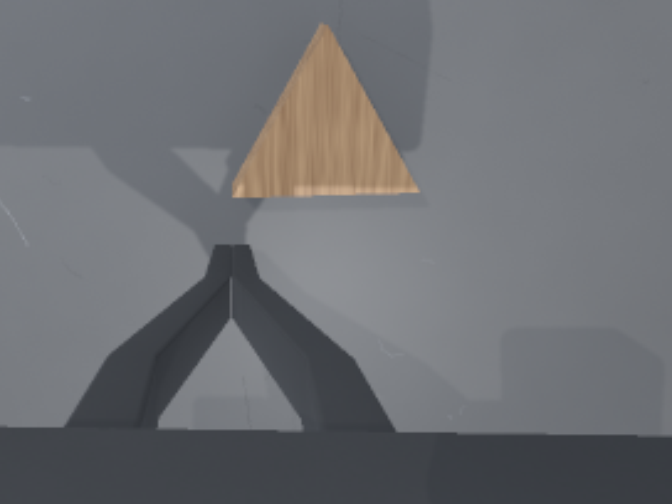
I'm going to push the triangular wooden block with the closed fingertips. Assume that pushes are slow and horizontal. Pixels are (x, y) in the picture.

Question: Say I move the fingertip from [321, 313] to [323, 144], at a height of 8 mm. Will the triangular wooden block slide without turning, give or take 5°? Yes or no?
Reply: Yes
